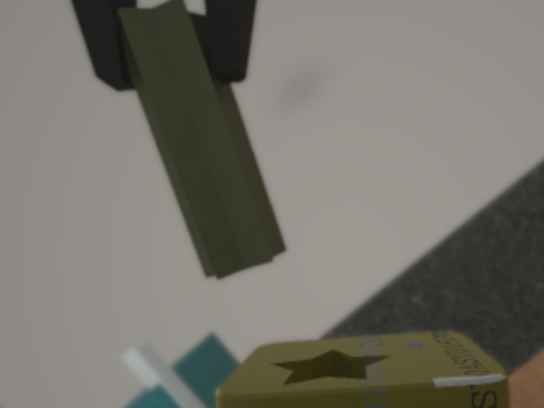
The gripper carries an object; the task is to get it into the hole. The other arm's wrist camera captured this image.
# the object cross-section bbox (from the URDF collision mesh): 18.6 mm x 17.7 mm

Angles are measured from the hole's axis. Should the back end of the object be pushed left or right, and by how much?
Right, 14°

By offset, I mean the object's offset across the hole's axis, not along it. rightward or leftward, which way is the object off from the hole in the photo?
leftward

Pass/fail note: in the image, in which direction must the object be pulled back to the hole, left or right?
Right

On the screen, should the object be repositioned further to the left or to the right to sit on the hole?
It should be repositioned further to the right.

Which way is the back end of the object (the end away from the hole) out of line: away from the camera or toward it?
Toward it

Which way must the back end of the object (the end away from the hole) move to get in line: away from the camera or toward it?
Away from the camera

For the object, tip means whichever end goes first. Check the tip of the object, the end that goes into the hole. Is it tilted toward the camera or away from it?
Away from it

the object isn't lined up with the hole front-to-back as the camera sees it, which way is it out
back, away from the camera

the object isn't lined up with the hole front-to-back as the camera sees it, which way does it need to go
forward, toward the camera
